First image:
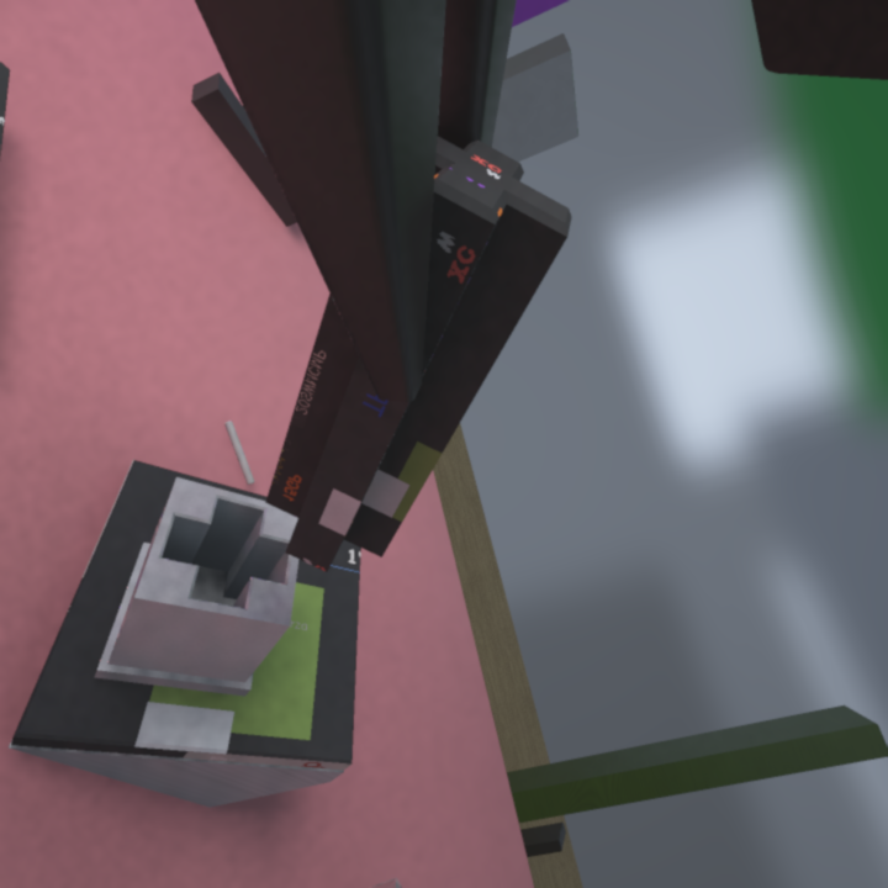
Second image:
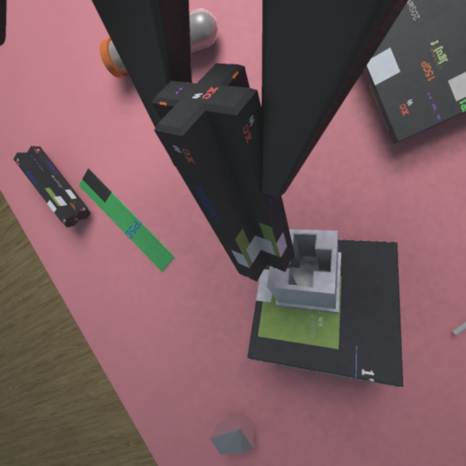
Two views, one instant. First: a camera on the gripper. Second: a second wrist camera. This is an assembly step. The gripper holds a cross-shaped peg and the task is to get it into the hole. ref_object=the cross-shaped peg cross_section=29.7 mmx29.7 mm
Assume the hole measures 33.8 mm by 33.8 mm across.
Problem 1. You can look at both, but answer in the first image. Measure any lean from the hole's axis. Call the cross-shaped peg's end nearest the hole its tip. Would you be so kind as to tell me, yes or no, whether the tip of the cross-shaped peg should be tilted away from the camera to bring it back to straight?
No
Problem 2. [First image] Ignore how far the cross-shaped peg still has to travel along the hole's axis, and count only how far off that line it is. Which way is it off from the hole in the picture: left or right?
Right
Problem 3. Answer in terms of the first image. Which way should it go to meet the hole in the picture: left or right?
Left
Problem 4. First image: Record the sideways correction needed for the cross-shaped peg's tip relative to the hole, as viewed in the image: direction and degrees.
Left, 8°
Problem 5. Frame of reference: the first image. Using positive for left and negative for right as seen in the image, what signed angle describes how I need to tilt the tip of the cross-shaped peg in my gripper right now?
8°
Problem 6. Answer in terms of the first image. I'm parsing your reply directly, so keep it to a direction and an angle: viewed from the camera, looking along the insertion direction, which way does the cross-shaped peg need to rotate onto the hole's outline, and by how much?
counterclockwise 19°
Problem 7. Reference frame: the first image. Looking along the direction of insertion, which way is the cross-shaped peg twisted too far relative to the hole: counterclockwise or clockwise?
clockwise
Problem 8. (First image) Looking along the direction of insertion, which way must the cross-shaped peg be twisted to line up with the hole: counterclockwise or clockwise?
counterclockwise
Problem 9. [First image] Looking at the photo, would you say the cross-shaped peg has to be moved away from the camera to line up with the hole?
Yes
